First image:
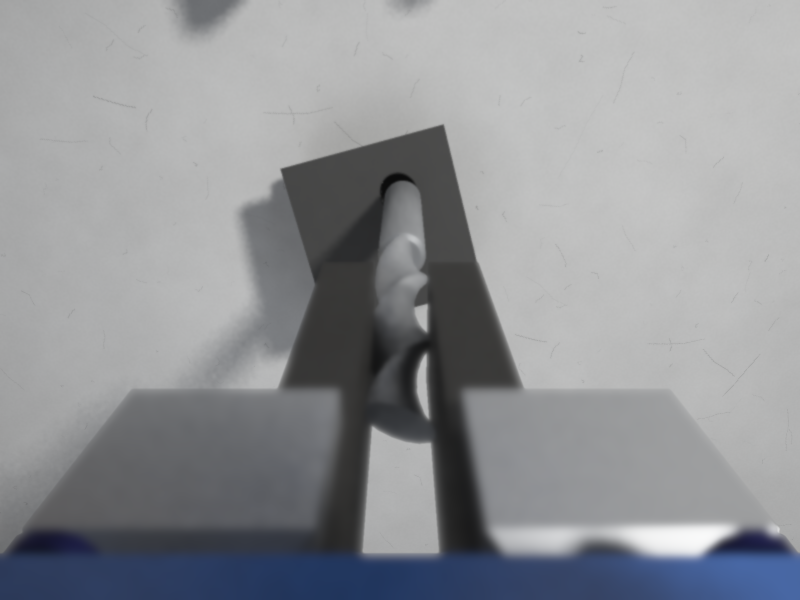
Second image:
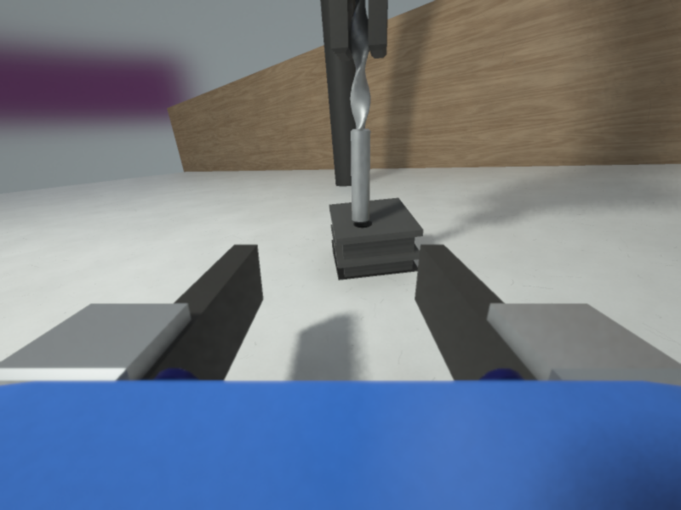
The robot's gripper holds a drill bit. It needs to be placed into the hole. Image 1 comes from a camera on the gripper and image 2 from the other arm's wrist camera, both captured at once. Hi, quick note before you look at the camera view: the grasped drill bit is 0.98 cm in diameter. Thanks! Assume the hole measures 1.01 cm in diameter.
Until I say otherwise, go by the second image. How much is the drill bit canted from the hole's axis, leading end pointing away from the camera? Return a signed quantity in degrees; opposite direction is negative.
-10
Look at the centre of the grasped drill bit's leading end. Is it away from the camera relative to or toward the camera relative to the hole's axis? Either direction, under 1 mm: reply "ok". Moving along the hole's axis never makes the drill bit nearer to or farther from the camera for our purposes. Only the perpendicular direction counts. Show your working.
Leading end at (360, 221), hole at (362, 223)
Gap along the axis ≈ 0.8 mm
Pushed straight in, it lands at (360, 222)
Its miss has a component of 1.3 px away from the camera
Scale that way ≈ 0.79 px/mm
Offset = 1.3 / 0.79 = 1.6 mm
Answer: away
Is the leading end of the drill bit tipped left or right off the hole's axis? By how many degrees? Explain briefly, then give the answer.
Leading end at (360, 221)
50 mm back along its center line: (360, 122)
If it were straight, that would be at (358, 123)
The difference has a component of 2.5 px right
At about 2.09 px/mm, that's 2.5 / 2.09 = 1.2 mm
Its tail end leans asin(1.2 / 50) = 1° that way, so its leading end points left
Answer: left, 1°
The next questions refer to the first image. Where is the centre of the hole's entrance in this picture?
(397, 192)
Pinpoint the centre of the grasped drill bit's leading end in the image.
(402, 197)
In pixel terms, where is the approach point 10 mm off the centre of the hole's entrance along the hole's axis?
(397, 194)
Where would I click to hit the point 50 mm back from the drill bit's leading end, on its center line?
(401, 262)
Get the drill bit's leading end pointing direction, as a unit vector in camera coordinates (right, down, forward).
[0.01, -0.40, 0.92]
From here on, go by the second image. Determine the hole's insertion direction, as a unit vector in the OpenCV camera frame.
[0.06, 0.84, 0.54]
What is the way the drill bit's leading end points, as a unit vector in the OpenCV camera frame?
[0.03, 0.92, 0.38]
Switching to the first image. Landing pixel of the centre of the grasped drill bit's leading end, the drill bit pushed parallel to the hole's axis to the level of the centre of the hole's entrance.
(402, 197)
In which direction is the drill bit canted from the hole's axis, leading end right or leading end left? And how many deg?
0°
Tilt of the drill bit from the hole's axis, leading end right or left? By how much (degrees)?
0°
